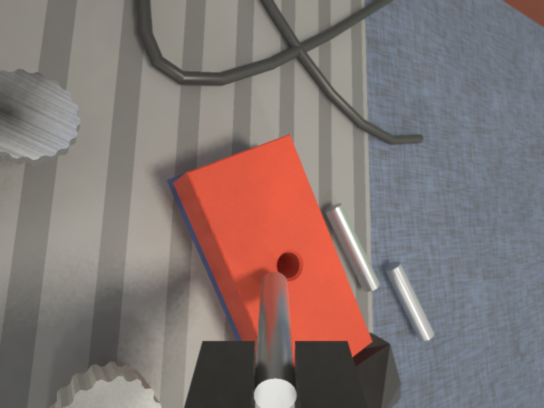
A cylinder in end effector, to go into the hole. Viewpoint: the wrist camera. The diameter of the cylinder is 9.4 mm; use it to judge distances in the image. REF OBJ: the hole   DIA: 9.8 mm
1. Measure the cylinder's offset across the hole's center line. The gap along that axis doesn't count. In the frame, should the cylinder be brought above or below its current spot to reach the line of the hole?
Above

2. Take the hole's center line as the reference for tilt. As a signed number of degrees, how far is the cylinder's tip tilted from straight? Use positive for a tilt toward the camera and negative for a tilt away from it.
-19°

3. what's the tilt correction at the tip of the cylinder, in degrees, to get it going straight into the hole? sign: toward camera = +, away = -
+19°

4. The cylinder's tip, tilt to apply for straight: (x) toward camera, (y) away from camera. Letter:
x

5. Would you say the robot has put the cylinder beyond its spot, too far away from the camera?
No

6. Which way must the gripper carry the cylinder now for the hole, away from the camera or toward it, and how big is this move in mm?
Away from the camera, 7.0 mm.

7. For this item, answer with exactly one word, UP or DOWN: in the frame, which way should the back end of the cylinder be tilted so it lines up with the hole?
UP

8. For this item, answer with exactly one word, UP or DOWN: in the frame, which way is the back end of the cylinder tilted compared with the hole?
DOWN
